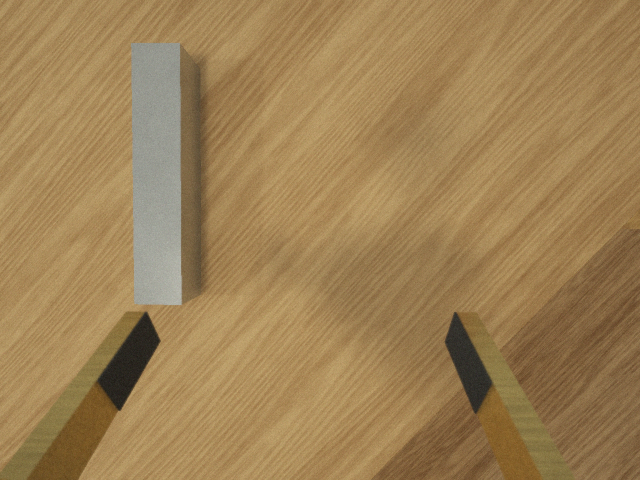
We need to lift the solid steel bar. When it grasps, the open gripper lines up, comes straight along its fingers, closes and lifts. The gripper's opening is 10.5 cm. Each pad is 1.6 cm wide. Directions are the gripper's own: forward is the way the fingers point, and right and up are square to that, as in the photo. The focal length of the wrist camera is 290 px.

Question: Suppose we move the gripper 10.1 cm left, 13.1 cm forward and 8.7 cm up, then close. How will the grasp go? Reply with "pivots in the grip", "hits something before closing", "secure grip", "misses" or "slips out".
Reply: misses
